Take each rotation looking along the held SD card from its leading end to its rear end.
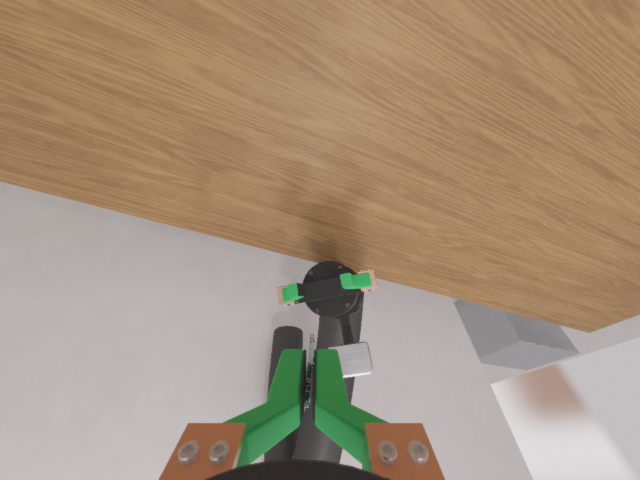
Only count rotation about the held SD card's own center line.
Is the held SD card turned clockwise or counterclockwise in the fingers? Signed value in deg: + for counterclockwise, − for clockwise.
5.7
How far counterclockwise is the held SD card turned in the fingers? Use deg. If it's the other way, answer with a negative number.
5.7
